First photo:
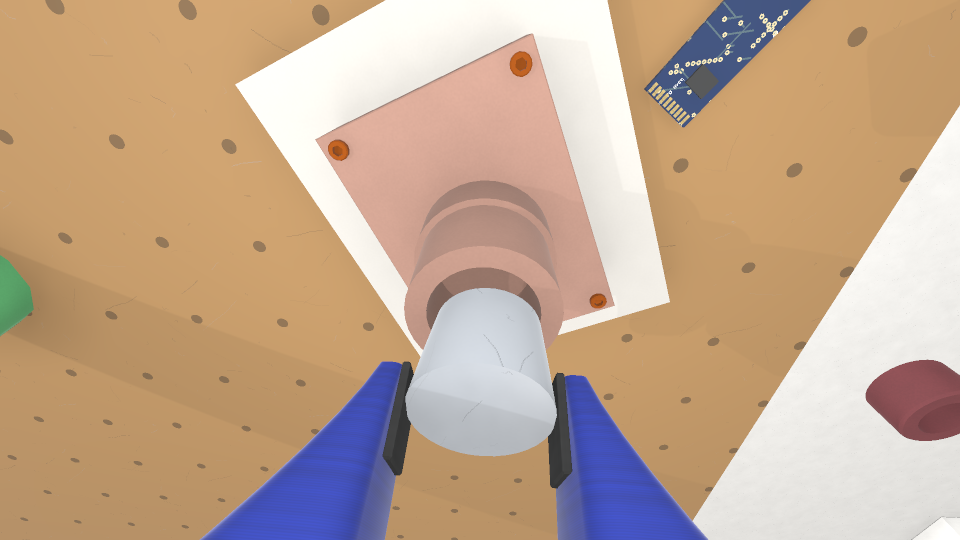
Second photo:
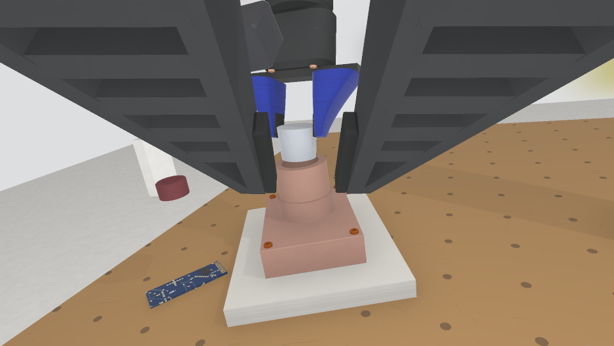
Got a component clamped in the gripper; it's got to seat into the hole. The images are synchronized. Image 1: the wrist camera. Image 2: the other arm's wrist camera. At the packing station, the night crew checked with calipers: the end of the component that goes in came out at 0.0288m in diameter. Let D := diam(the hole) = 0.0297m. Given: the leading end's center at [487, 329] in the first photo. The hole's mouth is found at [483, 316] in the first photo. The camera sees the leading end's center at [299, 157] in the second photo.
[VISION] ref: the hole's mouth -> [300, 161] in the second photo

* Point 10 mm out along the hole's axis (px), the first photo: [482, 343]
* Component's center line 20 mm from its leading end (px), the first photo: [481, 395]
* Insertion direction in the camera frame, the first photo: [0.03, -0.52, 0.86]
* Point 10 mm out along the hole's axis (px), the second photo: [298, 149]
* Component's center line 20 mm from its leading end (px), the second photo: [297, 132]
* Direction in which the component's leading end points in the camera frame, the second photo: [0.07, 0.95, 0.29]
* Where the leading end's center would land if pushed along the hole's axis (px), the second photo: [299, 160]
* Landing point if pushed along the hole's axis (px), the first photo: [488, 322]

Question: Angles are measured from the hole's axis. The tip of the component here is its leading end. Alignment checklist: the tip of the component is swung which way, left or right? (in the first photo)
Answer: right

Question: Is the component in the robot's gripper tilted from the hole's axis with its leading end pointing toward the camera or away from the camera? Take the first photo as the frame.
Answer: Toward

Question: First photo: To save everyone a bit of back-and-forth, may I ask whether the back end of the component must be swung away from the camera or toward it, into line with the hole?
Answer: Toward

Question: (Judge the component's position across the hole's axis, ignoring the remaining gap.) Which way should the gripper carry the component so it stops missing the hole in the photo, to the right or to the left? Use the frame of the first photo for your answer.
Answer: It should carry it to the left.

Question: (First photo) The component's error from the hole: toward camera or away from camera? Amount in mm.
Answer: Away from camera, 2 mm.

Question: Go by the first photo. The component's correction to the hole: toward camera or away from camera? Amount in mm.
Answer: Toward camera, 2 mm.

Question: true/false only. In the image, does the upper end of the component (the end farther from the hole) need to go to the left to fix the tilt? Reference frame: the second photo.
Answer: true
